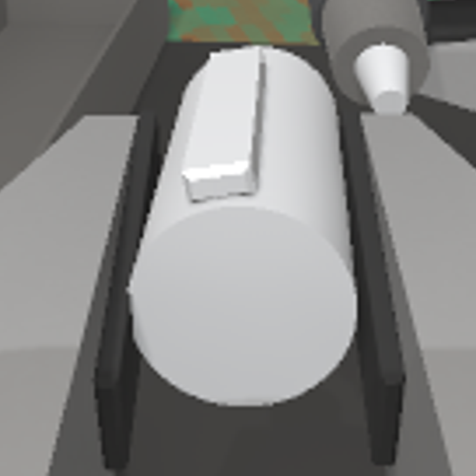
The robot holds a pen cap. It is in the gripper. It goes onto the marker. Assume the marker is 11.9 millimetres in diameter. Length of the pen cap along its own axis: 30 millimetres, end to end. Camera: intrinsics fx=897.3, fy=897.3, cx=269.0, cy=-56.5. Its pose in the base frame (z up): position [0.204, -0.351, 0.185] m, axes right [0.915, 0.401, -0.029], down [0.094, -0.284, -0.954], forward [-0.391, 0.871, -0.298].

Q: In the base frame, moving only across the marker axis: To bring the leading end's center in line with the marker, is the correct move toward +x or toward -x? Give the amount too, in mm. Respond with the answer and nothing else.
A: 12.4 mm +x

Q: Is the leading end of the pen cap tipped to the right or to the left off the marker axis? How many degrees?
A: 1.0 deg right

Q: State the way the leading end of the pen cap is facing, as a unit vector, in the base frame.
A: [-0.38, 0.92, -0.05]

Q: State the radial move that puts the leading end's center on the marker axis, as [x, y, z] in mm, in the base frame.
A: [12.4, 5.7, -0.1]

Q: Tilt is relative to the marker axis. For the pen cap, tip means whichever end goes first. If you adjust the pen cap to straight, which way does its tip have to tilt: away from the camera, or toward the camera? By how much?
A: Toward the camera, 13.2 degrees

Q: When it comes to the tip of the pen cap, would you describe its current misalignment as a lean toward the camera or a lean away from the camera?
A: Away
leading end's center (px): [258, 119]
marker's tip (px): [389, 104]
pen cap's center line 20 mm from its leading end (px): [248, 228]
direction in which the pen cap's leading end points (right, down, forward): [0.03, -0.25, 0.97]
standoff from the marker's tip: 1.9 mm
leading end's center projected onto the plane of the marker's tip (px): [258, 107]
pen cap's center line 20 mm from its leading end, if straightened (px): [260, 273]
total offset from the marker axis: 13.7 mm
